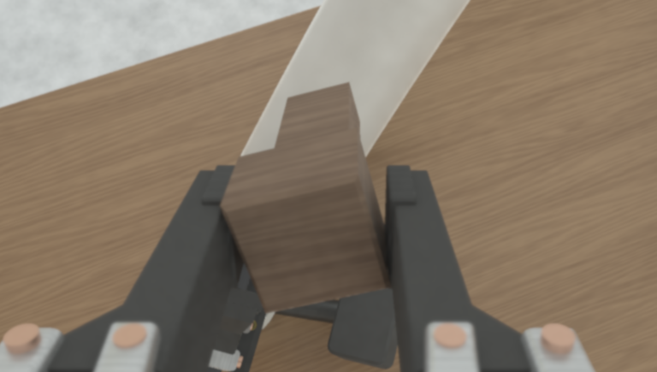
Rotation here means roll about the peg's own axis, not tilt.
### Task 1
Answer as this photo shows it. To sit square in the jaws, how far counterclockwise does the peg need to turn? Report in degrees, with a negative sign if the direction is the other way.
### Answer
-14.8

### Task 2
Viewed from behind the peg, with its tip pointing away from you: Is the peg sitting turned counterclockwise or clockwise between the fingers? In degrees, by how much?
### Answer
Counterclockwise, 14.8°

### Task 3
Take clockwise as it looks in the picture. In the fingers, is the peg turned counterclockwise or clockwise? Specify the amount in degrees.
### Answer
Counterclockwise, 14.8°
